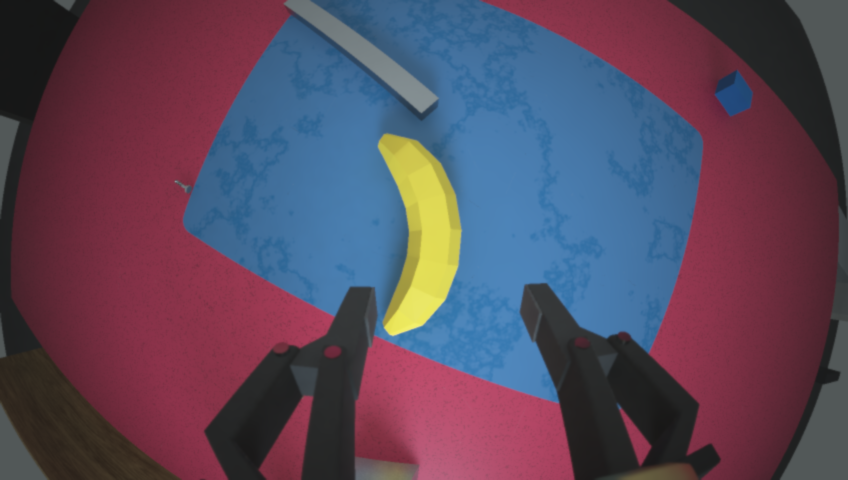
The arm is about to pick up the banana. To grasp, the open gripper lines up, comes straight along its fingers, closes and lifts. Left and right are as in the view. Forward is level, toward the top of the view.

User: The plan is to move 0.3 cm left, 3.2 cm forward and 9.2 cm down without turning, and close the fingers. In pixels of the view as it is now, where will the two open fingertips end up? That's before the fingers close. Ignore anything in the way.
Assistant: (391, 229) and (474, 228)

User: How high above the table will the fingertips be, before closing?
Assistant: 1.2 cm

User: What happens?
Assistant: It's held firmly, and lifts cleanly.

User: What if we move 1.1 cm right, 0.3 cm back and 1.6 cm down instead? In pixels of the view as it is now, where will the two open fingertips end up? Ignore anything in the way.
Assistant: (407, 302) and (533, 298)

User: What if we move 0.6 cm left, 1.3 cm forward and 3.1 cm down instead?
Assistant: (373, 262) and (489, 261)

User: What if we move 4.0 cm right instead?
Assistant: (484, 301) and (608, 293)

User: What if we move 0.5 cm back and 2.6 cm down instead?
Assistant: (384, 301) and (504, 299)
